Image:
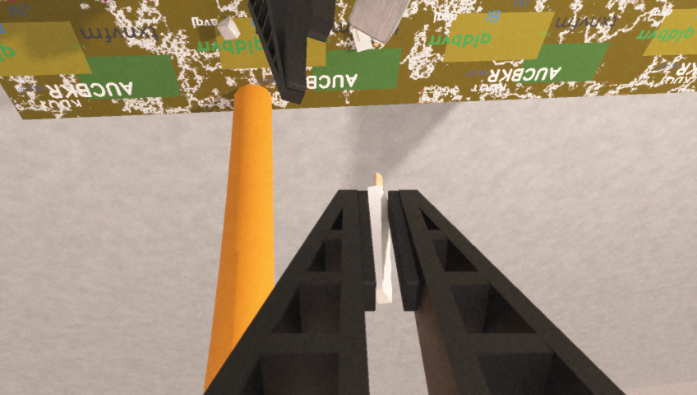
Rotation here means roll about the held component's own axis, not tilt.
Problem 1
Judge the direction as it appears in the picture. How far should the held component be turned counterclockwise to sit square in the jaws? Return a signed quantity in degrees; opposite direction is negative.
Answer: -18
